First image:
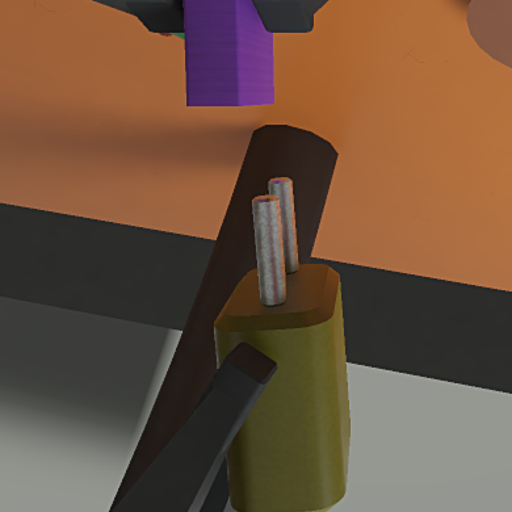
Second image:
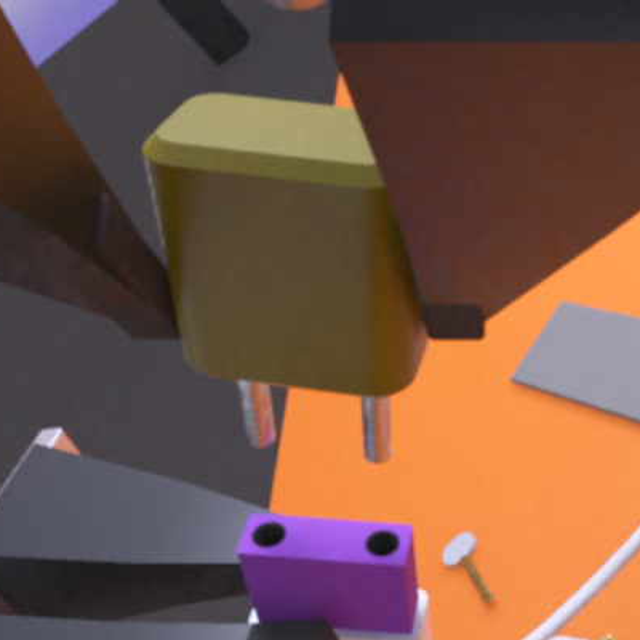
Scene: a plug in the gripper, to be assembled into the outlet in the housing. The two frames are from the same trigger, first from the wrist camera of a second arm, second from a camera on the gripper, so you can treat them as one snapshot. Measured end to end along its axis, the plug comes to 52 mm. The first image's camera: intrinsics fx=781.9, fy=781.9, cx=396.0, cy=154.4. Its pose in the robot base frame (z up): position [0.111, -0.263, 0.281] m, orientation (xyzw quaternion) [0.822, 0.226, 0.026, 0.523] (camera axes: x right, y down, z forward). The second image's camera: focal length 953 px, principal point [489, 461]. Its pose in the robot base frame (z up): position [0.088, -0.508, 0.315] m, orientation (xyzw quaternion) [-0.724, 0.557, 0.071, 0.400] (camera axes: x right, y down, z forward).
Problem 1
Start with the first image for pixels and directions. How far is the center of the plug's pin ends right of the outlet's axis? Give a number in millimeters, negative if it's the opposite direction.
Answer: 6.2

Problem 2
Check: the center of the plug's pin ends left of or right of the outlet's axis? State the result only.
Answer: right

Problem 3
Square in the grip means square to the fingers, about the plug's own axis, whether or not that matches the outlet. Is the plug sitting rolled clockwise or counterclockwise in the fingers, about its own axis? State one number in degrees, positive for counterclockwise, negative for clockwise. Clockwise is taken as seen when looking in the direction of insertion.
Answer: -8

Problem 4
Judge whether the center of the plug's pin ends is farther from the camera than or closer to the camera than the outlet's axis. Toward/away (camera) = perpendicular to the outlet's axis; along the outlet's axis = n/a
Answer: closer

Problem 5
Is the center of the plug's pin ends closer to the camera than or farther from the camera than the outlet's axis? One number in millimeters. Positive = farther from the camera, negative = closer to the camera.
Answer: -1.9

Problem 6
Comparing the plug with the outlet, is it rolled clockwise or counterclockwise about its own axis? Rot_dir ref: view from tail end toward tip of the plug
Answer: clockwise

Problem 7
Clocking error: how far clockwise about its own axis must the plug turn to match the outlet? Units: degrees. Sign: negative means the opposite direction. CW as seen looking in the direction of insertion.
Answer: -3

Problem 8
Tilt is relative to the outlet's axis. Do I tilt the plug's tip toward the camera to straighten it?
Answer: No.

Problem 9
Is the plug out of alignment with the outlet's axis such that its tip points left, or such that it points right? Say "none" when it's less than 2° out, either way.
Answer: left

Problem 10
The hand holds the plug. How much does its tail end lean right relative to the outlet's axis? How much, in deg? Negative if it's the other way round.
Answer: 3
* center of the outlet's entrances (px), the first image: [234, 105]
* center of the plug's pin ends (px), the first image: [273, 187]
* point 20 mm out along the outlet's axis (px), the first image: [237, 219]
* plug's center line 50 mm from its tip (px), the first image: [295, 459]
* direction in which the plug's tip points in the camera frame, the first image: [-0.06, -0.99, -0.12]
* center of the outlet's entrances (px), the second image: [325, 538]
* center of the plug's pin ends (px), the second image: [319, 448]
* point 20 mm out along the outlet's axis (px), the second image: [308, 450]
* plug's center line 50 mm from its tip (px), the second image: [289, 143]
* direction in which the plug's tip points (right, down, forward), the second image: [-0.04, 0.74, 0.67]
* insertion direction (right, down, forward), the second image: [0.01, 0.71, 0.70]
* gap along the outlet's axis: 14.3 mm
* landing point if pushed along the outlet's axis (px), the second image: [330, 509]
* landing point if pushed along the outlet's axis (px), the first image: [271, 104]
